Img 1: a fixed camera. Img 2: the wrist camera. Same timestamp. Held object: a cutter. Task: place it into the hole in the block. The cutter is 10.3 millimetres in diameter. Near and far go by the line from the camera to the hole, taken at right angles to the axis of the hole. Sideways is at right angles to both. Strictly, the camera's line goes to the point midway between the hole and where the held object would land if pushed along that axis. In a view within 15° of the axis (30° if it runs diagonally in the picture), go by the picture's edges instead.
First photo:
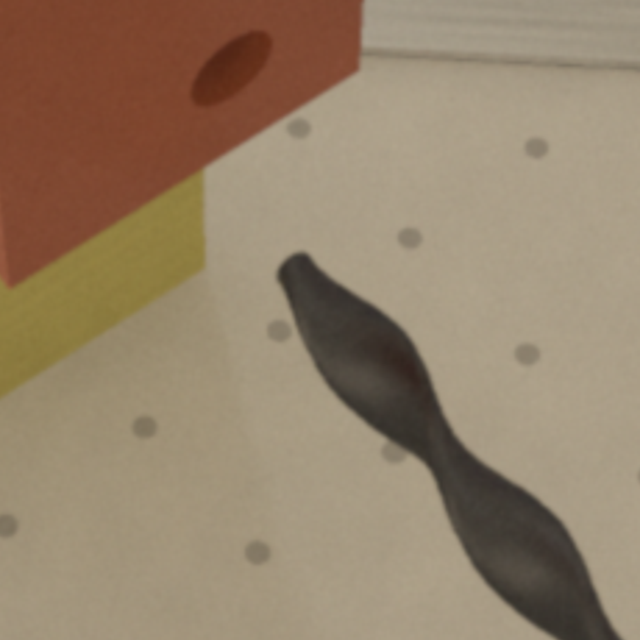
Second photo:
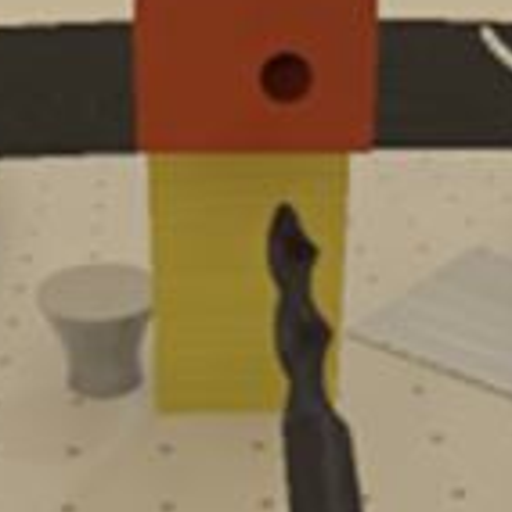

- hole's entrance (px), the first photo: (231, 69)
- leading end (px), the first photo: (294, 269)
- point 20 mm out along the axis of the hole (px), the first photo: (351, 200)
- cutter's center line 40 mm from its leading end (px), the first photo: (528, 558)
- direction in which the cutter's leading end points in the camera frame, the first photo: [-0.55, -0.71, 0.44]
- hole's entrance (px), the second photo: (286, 78)
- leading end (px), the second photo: (289, 223)
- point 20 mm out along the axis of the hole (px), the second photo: (294, 107)
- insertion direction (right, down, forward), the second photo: [0.01, -0.50, 0.86]
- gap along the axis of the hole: 10.7 mm
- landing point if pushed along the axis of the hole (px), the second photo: (285, 203)
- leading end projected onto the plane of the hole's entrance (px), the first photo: (234, 202)
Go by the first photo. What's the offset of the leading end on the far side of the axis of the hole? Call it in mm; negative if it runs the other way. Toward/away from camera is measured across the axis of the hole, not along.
25.0
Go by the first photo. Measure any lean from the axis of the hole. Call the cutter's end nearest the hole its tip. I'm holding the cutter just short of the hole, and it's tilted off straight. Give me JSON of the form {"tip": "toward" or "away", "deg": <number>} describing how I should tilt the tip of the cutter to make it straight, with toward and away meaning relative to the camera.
{"tip": "away", "deg": 6}
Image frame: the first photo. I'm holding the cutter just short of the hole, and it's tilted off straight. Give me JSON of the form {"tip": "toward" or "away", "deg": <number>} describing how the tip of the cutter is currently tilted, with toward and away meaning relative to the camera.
{"tip": "toward", "deg": 6}
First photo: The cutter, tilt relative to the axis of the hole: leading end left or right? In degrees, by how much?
right, 3 degrees
